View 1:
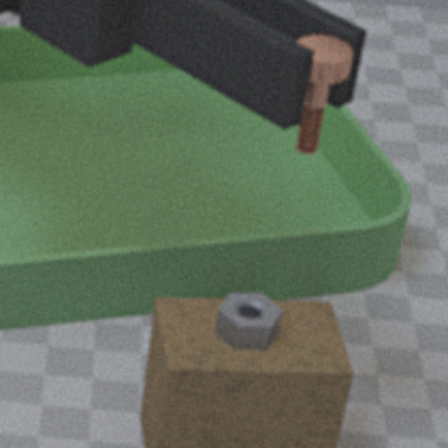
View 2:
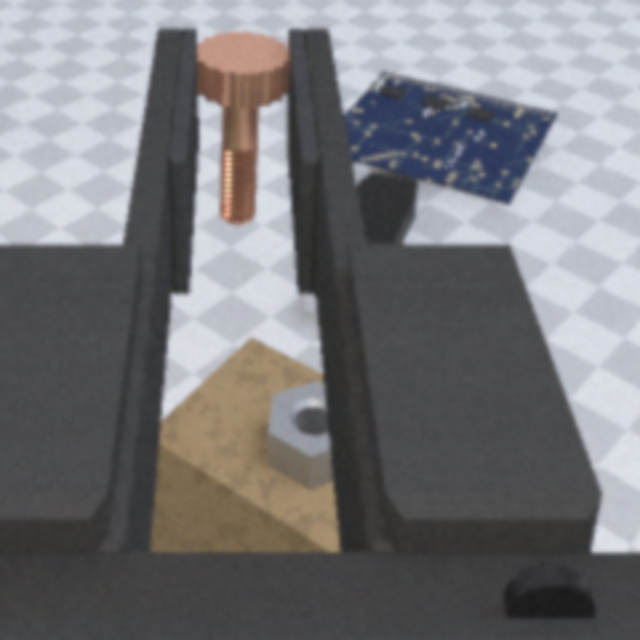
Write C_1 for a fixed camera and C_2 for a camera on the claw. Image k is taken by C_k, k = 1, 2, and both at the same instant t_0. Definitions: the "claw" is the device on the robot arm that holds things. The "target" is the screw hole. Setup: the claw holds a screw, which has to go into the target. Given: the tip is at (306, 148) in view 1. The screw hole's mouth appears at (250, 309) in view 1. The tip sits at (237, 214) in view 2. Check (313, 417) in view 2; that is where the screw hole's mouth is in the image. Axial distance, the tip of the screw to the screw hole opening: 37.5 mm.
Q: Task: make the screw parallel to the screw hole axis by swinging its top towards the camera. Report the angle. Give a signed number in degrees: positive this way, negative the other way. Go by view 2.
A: 0
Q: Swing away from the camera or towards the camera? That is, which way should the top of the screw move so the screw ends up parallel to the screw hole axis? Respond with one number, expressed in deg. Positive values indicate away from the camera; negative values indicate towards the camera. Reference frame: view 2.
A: 0
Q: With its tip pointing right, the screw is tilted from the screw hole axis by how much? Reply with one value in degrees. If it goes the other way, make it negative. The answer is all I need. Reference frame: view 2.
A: -2
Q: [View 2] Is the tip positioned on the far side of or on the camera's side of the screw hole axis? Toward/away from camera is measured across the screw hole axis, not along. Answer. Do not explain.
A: camera's side
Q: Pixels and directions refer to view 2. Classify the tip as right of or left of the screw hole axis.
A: left
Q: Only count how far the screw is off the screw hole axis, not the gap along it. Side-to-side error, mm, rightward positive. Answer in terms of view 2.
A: -11 mm
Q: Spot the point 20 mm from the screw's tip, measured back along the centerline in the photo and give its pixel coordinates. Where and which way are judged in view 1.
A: (320, 67)
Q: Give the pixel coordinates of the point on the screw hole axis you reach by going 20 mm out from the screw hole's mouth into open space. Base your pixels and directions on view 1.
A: (263, 236)
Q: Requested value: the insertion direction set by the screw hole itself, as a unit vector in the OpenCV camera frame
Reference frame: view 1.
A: [-0.05, 0.78, 0.62]
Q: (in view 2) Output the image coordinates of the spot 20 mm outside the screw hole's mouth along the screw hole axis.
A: (317, 310)
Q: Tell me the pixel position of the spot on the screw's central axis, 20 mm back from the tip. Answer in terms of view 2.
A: (241, 82)
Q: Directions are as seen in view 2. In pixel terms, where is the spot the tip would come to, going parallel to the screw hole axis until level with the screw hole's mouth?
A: (237, 425)
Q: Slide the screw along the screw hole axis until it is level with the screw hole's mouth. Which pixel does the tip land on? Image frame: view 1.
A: (279, 289)
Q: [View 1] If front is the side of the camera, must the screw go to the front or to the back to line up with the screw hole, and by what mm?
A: To the front, 10 mm.
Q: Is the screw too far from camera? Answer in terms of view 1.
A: Yes
